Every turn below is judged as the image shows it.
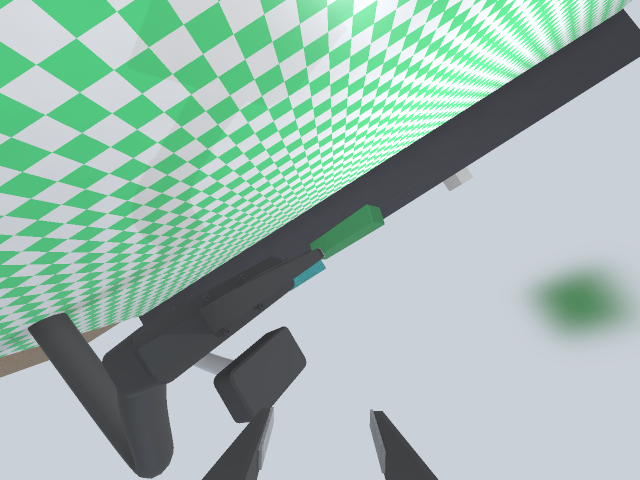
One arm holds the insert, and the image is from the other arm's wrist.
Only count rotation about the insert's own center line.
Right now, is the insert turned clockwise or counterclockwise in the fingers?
Clockwise
